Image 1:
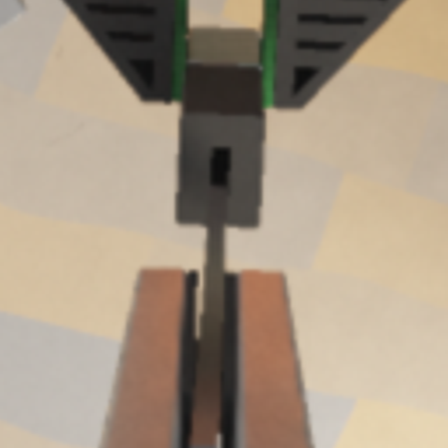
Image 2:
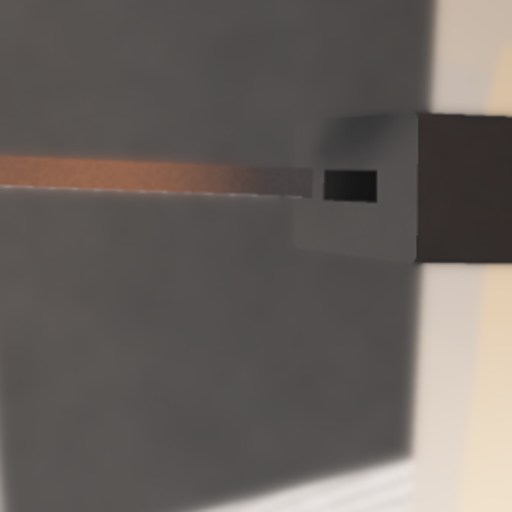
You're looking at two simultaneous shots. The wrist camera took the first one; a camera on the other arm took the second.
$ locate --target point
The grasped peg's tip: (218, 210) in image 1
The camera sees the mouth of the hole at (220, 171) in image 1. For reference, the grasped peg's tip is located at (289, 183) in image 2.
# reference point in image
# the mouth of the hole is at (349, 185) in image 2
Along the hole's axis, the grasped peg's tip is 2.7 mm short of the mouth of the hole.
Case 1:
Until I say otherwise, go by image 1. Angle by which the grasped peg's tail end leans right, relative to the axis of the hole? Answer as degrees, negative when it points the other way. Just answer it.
-1

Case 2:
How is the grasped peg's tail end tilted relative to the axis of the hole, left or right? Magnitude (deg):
1° left

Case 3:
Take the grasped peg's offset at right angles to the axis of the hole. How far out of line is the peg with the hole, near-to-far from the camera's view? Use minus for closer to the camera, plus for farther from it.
+4.7 mm

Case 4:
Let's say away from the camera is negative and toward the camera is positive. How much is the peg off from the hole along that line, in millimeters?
-4.7 mm

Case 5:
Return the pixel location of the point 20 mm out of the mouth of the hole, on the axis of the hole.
(218, 228)

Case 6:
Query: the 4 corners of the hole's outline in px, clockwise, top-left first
(211, 146), (231, 147), (228, 196), (209, 195)

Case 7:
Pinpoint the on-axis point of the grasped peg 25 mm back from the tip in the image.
(213, 289)

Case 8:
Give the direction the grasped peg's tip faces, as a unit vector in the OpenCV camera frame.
[0.01, -0.14, 0.99]

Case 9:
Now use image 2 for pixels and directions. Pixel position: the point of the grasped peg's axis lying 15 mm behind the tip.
(135, 177)

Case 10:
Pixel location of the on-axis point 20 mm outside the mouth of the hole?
(133, 179)

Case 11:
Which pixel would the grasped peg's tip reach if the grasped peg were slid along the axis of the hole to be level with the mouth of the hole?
(316, 184)

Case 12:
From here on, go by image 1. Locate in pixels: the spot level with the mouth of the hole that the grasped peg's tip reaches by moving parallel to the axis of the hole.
(218, 202)

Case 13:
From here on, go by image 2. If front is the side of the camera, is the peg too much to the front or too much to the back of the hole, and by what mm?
Too much to the back, 4.7 mm.

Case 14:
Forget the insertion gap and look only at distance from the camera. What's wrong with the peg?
Too far from the camera.
